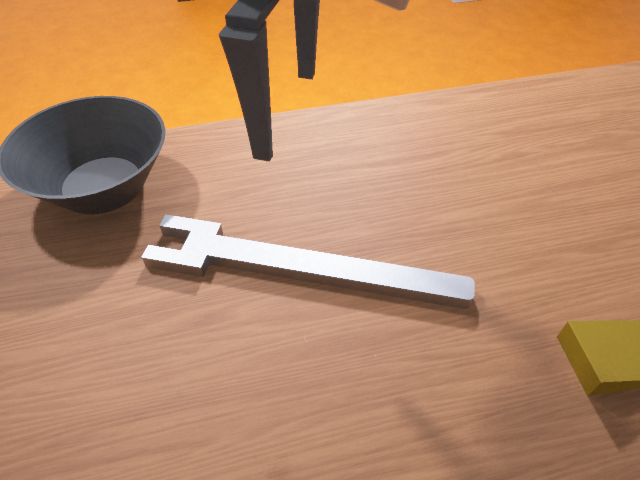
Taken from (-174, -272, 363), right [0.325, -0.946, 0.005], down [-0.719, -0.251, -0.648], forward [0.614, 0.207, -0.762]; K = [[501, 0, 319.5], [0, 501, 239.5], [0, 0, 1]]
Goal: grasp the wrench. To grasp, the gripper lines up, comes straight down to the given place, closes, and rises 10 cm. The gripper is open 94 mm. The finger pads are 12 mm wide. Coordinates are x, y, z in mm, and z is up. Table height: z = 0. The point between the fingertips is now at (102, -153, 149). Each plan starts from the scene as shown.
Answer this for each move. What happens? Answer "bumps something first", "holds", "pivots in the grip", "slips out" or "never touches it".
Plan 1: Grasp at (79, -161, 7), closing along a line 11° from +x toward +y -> holds
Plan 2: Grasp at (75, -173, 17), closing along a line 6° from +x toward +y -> never touches it
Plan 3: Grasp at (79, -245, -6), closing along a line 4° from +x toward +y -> bumps something first
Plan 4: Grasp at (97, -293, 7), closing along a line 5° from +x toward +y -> pivots in the grip
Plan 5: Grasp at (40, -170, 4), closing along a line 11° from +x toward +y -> bumps something first
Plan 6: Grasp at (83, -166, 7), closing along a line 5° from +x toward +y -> holds
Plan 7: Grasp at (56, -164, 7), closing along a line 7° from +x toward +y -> holds
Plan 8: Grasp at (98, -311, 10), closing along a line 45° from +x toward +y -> pivots in the grip
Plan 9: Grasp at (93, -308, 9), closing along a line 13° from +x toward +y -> pivots in the grip
